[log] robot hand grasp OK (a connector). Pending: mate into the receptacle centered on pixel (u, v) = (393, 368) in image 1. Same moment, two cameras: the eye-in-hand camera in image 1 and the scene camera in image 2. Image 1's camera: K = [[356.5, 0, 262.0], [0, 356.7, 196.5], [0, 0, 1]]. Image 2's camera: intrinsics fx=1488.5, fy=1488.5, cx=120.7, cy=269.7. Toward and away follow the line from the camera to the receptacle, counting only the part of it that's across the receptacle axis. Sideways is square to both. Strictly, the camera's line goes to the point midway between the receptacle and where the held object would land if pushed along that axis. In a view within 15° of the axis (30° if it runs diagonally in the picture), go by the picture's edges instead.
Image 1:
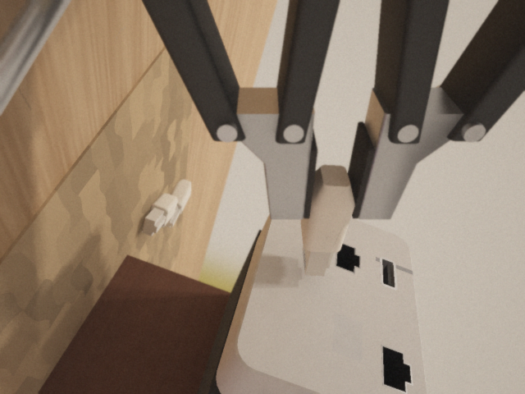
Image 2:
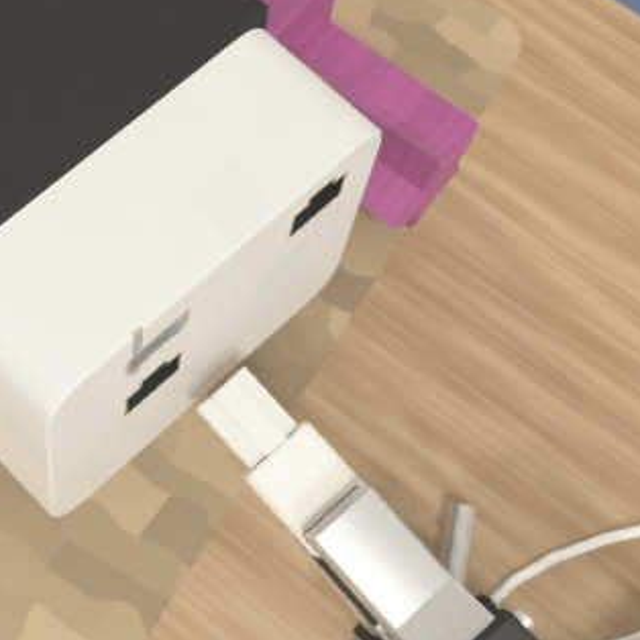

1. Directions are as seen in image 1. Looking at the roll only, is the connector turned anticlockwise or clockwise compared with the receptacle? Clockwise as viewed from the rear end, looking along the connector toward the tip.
anticlockwise
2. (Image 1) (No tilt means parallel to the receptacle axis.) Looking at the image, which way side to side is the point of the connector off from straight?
Right
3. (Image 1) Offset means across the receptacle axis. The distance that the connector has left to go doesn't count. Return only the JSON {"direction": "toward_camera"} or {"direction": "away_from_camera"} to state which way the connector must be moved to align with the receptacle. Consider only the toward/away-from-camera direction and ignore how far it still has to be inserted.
{"direction": "toward_camera"}
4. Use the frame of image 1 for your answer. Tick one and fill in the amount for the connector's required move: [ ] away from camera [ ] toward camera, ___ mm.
Toward camera, 2.7 mm
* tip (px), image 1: (312, 262)
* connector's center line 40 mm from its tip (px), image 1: (334, 176)
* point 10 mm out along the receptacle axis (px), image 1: (411, 356)
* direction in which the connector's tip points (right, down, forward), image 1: [-0.06, 0.73, 0.68]
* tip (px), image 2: (219, 388)
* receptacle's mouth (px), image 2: (317, 205)
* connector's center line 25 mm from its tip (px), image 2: (310, 489)
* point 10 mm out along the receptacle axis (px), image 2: (359, 243)
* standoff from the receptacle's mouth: 5.2 mm
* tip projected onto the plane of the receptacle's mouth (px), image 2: (200, 369)
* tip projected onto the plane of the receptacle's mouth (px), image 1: (307, 270)
